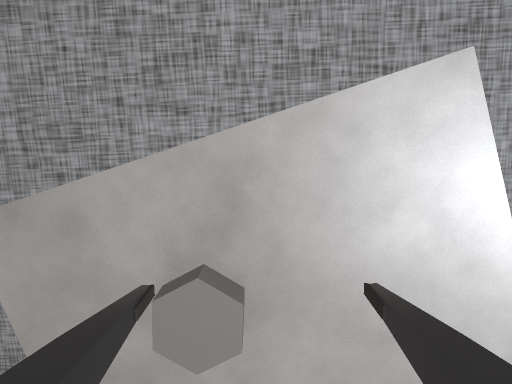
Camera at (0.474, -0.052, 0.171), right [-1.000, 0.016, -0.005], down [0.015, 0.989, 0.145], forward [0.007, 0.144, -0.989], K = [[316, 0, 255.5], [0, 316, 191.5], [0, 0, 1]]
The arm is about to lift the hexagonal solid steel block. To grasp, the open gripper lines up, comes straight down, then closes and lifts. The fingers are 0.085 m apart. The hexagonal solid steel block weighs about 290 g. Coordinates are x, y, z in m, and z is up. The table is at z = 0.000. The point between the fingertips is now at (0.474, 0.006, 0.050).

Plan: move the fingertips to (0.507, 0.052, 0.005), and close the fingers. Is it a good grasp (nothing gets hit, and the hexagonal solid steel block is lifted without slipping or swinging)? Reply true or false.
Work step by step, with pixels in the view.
Open fingertips: (126, 332) and (276, 331)
Their height above the table: 0.005 m
Way in: clear.
The fingers overlap it by 0.014 m from their tips.
Width at the pads: 0.046 m
Once gripped, the pads press on it head-on.
Weight: about 290 g
Center of mass: (200, 317), 0.012 m horizontally from the middle of where it's gripped
The pads can hold that.
Answer: true
